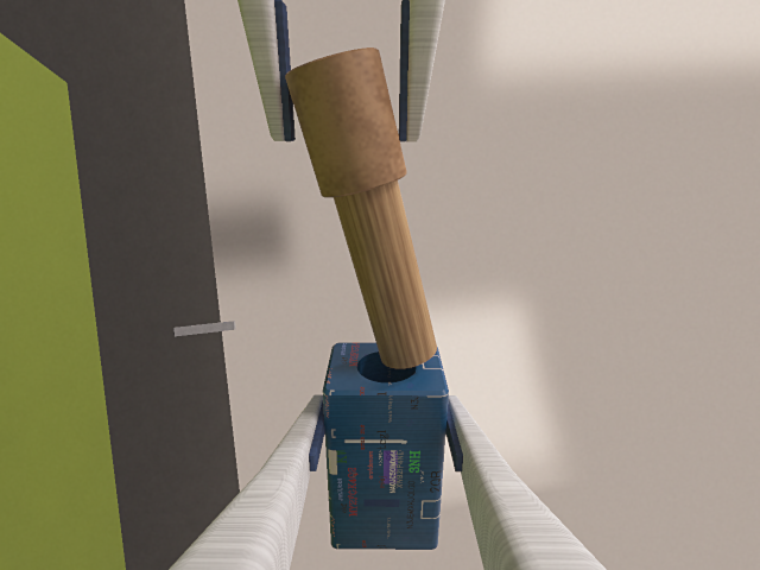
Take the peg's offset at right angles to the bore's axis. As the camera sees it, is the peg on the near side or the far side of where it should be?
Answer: the far side
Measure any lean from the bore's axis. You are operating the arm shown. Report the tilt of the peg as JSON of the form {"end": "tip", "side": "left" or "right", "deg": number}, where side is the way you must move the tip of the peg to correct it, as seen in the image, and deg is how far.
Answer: {"end": "tip", "side": "left", "deg": 15}
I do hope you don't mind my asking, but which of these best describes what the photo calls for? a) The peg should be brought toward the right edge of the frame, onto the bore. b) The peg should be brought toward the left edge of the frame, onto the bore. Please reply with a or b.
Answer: b
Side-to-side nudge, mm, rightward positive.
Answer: -8 mm
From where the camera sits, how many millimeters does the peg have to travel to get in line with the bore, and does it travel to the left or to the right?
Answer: 8 mm, to the left
